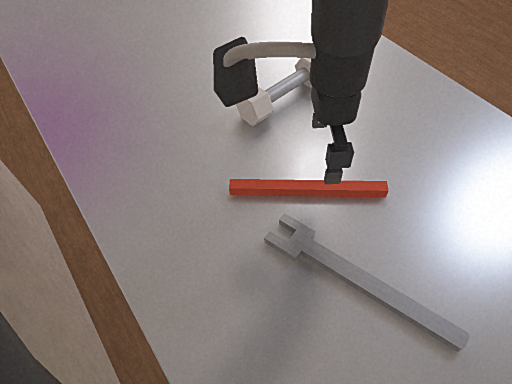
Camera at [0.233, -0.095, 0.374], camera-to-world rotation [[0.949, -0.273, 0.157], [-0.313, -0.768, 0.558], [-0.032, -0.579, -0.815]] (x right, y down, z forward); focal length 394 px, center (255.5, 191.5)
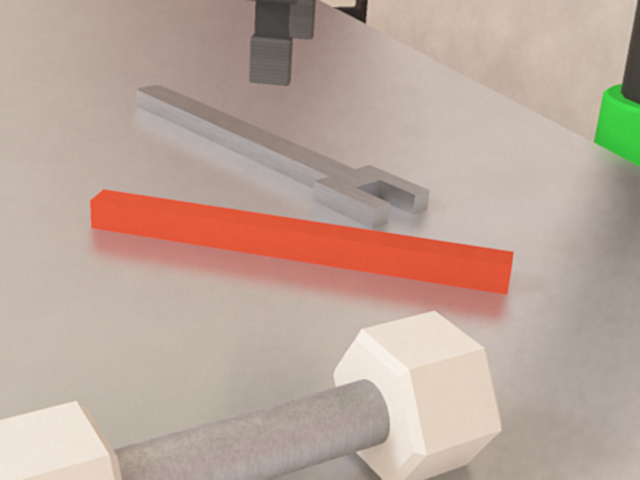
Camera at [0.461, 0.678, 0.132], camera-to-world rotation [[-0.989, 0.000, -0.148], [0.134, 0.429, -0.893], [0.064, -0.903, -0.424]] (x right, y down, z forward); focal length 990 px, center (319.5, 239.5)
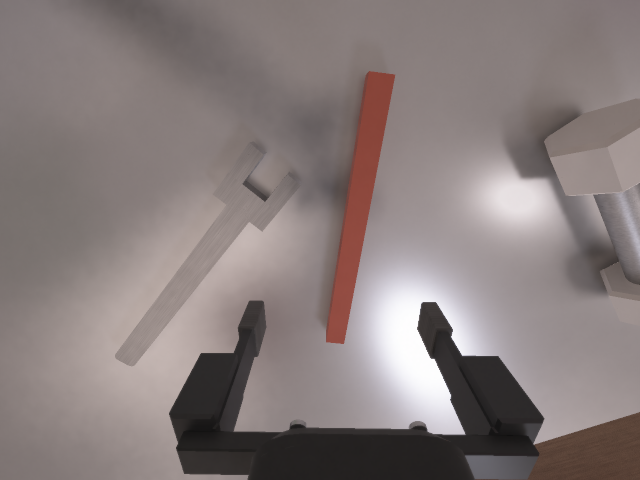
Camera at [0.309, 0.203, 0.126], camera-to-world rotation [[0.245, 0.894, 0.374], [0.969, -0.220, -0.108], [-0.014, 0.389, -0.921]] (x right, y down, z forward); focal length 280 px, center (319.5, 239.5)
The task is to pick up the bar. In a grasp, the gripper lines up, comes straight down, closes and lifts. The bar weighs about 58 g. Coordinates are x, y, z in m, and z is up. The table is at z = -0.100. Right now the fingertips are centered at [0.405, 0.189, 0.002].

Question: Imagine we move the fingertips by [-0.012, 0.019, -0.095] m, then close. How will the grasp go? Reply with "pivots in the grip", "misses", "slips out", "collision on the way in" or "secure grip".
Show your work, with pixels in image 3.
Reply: Open fingertips: [305, 226] and [405, 227]
Their height above the table: 0.007 m
Way in: clear.
The fingers overlap it by 0.009 m from their tips.
Width at the pads: 0.018 m
Once gripped, the pads press on it head-on.
Weight: about 58 g
Center of mass: [353, 230], 0.003 m horizontally from the middle of where it's gripped
The pads can hold that.
Answer: secure grip
